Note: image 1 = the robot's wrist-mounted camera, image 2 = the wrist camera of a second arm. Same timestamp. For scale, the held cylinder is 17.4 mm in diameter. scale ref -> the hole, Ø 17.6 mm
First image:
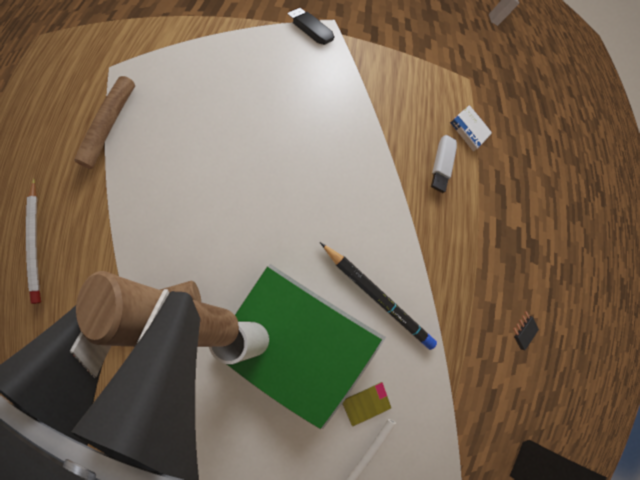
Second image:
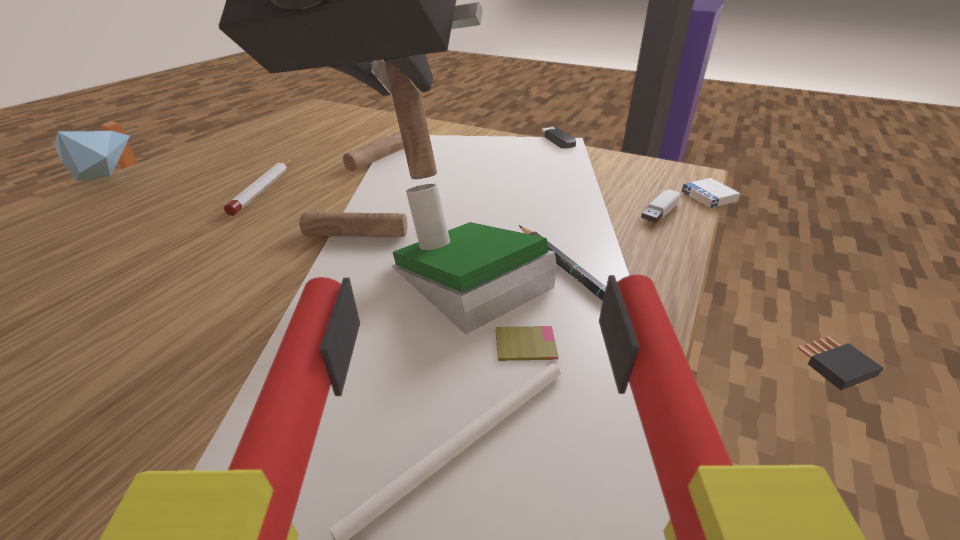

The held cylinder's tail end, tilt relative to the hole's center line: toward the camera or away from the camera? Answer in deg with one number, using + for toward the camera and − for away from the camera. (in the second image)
-2

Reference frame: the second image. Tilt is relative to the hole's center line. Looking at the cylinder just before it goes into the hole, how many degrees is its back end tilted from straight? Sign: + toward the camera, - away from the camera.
-2°

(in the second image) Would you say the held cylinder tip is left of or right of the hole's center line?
right

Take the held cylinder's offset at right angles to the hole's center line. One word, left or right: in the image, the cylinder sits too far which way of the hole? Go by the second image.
right

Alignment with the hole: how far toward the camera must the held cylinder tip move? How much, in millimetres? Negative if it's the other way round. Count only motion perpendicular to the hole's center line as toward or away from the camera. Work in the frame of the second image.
6.6
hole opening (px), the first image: (227, 342)
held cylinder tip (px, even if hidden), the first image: (222, 327)
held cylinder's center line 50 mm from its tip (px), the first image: (155, 318)
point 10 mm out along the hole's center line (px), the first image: (218, 343)
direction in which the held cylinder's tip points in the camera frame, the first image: [0.09, 0.32, 0.94]
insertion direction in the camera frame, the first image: [0.09, 0.28, 0.96]
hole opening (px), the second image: (421, 187)
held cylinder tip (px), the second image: (424, 176)
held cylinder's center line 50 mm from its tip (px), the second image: (406, 95)
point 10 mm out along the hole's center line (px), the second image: (418, 172)
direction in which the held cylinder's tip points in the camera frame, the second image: [0.18, 0.93, 0.32]
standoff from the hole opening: 5.3 mm
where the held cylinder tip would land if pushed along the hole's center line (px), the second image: (426, 184)
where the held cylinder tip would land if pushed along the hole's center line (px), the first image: (226, 327)

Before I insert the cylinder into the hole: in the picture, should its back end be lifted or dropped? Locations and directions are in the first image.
Dropped

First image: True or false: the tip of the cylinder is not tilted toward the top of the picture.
True
